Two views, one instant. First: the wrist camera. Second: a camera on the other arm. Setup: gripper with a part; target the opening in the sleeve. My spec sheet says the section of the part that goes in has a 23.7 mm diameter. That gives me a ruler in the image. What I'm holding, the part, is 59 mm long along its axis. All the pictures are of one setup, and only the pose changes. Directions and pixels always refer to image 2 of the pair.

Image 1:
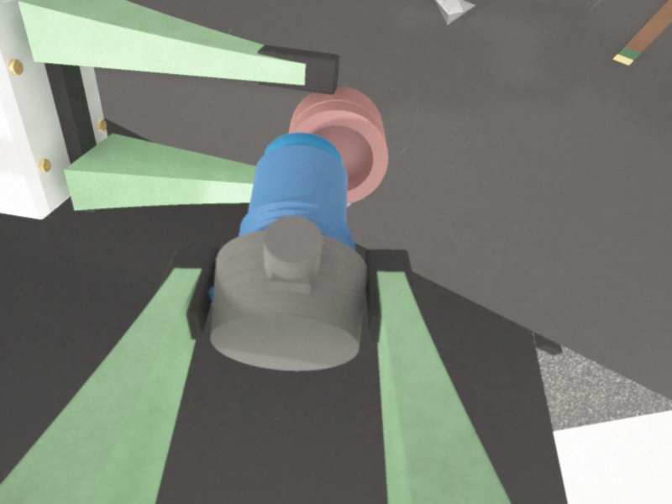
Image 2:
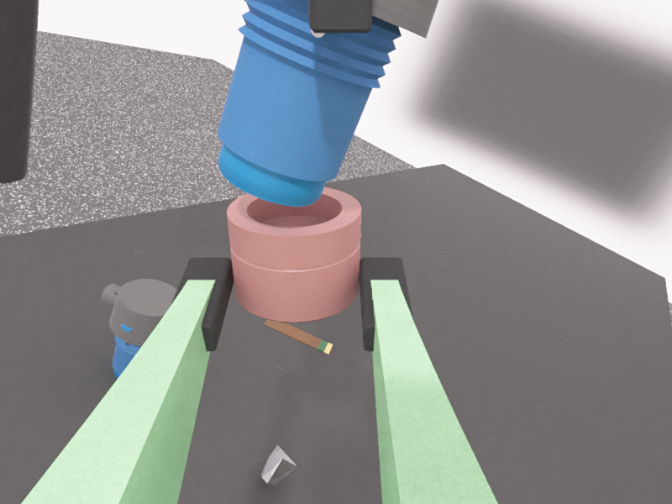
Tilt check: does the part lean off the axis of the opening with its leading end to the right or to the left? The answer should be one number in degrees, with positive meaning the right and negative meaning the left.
-21

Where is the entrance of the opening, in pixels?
[294, 207]

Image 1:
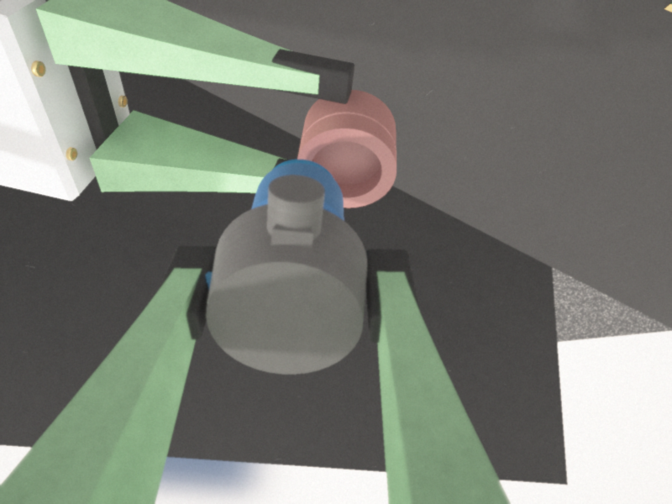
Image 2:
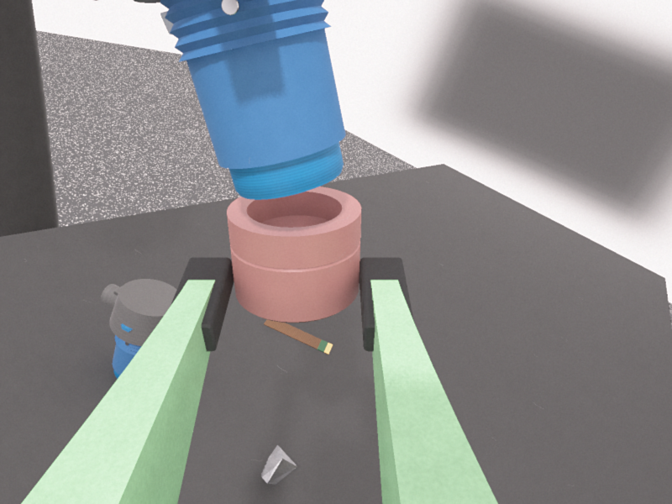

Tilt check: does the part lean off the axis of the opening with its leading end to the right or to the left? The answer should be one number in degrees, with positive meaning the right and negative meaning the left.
12

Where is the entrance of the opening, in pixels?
[294, 207]

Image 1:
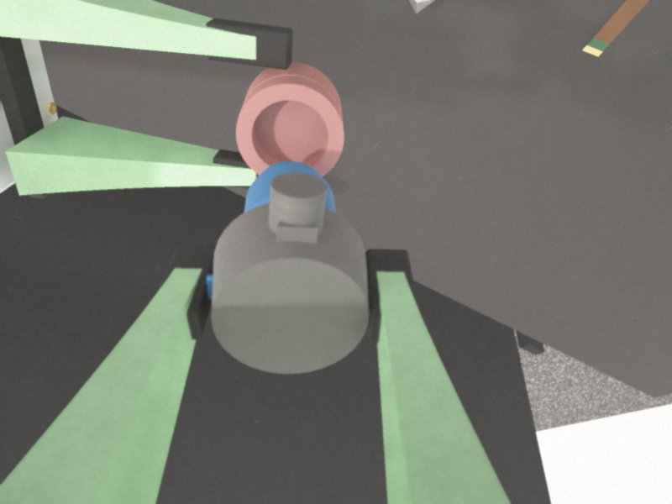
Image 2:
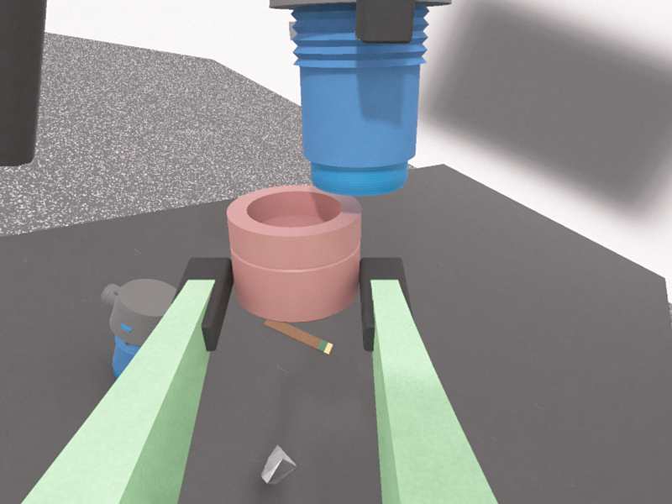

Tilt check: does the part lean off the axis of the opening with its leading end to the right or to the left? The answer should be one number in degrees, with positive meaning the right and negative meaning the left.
1

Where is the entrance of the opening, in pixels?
[294, 207]

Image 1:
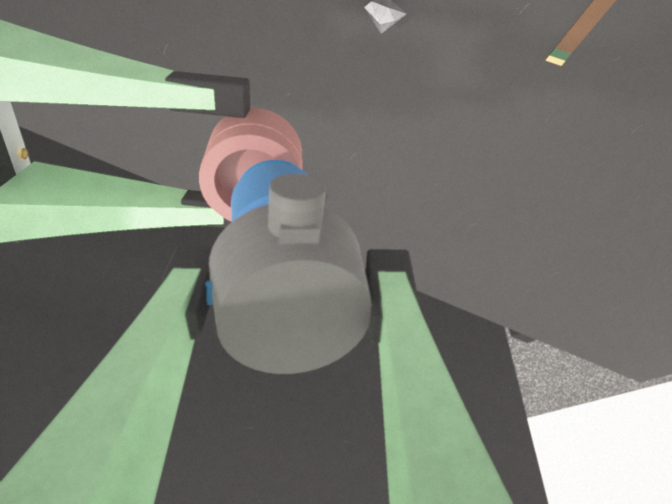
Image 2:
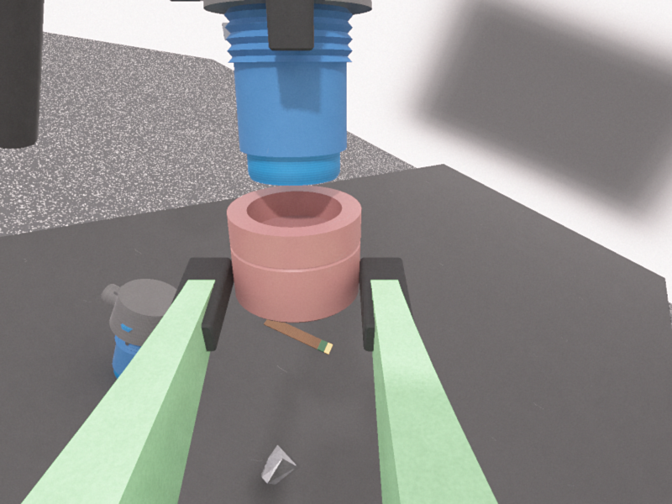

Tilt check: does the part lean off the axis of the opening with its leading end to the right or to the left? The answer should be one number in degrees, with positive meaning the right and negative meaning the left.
0

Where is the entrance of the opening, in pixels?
[294, 207]
